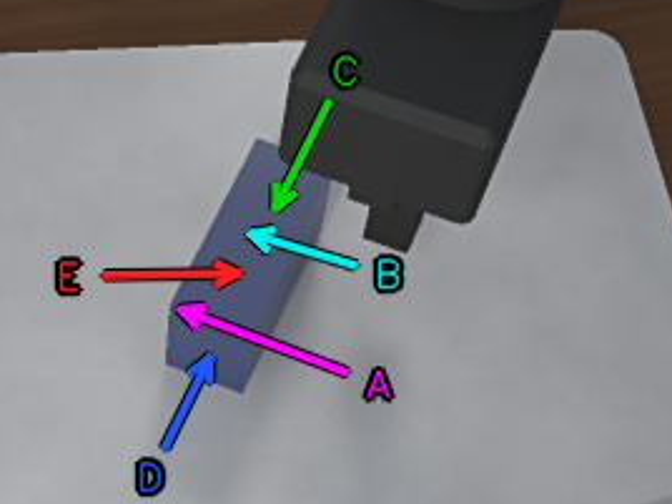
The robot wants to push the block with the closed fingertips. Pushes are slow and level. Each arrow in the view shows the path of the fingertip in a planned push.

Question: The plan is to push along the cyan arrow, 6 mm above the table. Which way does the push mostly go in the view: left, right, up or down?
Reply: left

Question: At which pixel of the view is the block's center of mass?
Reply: [249, 264]

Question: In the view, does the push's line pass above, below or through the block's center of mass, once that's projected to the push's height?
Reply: Above it

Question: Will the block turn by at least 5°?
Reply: Yes
